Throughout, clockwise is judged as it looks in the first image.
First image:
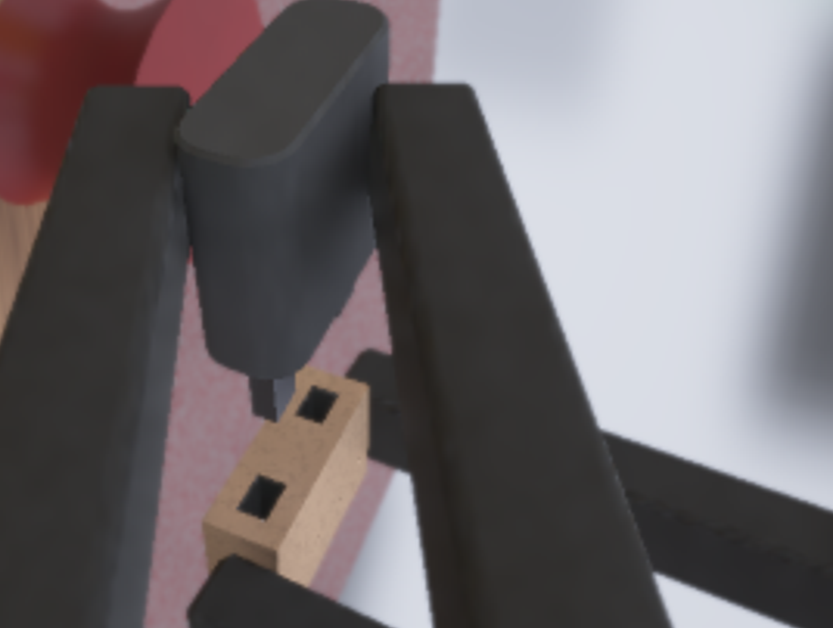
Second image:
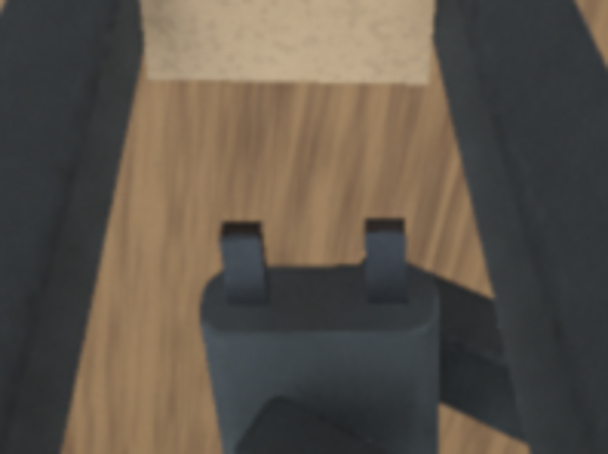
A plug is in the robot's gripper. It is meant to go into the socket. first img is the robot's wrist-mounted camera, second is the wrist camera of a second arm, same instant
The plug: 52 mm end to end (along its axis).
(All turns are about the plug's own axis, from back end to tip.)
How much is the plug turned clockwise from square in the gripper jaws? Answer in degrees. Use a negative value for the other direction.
26.3
